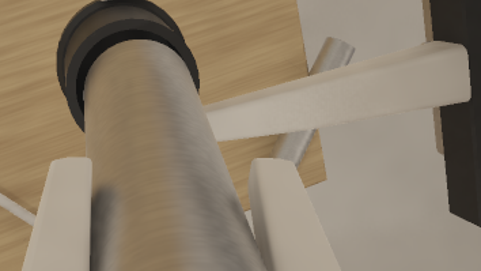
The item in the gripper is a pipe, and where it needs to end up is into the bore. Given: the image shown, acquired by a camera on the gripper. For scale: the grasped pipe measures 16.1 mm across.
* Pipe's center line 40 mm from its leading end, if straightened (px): [173, 167]
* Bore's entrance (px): [132, 87]
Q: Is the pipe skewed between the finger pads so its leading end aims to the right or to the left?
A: Left
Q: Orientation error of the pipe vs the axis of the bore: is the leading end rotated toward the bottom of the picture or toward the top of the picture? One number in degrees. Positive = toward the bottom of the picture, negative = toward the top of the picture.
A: -9
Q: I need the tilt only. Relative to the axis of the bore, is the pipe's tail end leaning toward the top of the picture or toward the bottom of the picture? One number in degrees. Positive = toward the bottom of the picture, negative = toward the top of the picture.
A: 9
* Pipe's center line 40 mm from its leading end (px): [164, 222]
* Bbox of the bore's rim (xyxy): [76, 29, 189, 142]
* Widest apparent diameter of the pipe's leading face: 109 px
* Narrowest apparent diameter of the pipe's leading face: 102 px
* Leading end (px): [138, 92]
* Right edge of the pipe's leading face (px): [192, 92]
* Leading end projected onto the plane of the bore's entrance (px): [135, 87]
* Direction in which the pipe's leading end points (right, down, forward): [-0.01, -0.45, 0.89]
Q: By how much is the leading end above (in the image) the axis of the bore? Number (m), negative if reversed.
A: 0.0000
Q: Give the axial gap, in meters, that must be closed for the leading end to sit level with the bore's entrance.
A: Unclear when looking along the axis: roughly 0.0010 to 0.0150 m. A look from the side would help.
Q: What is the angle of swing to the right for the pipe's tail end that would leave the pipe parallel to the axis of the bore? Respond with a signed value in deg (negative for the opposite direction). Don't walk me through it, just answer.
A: 1
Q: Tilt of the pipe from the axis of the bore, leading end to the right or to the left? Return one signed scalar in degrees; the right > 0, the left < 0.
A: 1
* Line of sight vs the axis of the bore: 12°
